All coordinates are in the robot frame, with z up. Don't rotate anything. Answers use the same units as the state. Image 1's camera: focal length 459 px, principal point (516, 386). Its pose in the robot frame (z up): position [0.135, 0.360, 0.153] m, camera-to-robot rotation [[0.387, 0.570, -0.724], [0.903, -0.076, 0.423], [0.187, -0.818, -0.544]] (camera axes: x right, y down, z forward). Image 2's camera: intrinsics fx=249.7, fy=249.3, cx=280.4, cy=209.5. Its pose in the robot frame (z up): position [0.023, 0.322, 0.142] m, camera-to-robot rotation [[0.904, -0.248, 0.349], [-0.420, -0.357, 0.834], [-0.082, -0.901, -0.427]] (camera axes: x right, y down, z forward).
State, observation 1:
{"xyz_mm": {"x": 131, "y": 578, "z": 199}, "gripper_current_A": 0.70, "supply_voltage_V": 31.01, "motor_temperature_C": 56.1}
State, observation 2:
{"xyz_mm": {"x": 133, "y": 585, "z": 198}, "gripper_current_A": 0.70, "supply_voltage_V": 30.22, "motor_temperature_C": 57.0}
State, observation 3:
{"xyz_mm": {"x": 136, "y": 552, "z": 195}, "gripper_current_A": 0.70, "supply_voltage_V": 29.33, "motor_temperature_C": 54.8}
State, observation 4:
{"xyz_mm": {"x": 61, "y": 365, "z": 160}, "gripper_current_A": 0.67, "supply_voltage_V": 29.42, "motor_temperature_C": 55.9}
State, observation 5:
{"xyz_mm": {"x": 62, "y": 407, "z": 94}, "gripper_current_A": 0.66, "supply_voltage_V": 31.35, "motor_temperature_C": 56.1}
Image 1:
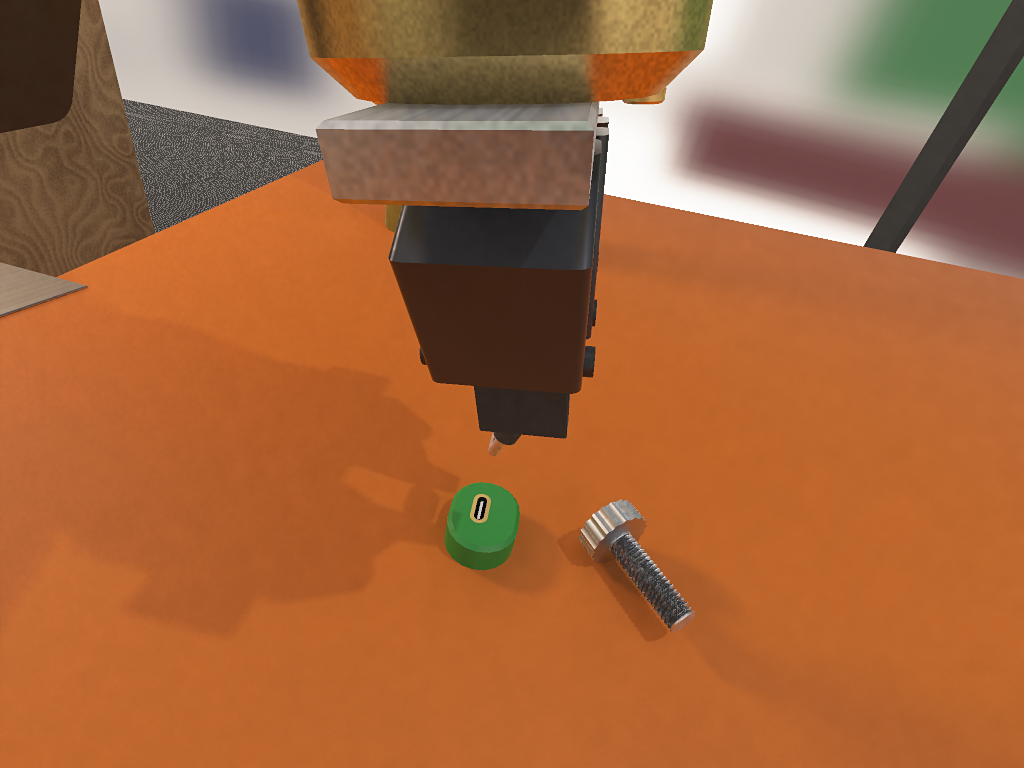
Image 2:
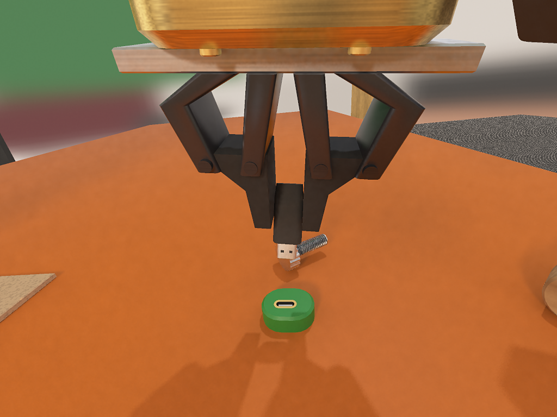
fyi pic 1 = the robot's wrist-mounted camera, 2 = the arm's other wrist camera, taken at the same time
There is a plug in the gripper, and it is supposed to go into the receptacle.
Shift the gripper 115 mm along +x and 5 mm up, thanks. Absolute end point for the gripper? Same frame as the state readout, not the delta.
{"x": 177, "y": 407, "z": 99}
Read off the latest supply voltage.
31.35 V
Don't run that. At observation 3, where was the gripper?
{"x": 136, "y": 552, "z": 195}
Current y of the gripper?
407
